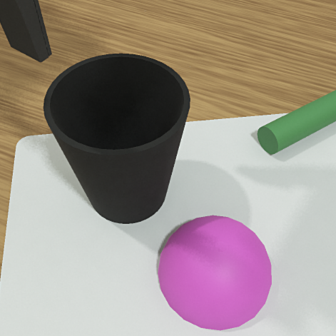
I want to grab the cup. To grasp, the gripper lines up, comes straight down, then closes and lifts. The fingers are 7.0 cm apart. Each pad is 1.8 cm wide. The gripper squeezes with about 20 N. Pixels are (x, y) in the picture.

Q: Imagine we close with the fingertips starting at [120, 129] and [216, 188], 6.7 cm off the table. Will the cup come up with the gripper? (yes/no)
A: yes
